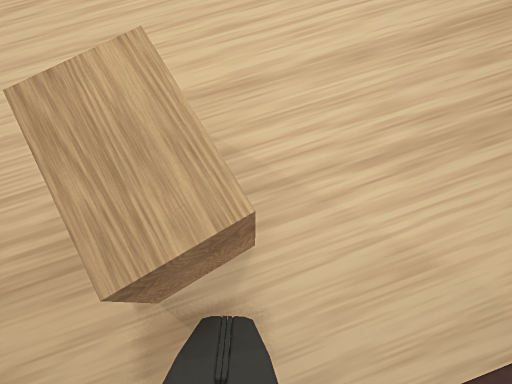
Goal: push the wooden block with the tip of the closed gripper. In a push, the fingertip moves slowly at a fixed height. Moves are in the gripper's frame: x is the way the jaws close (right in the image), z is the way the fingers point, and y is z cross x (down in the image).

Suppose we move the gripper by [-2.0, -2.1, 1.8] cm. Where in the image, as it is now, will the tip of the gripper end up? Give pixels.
[180, 246]

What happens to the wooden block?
It slides along with almost no turn.
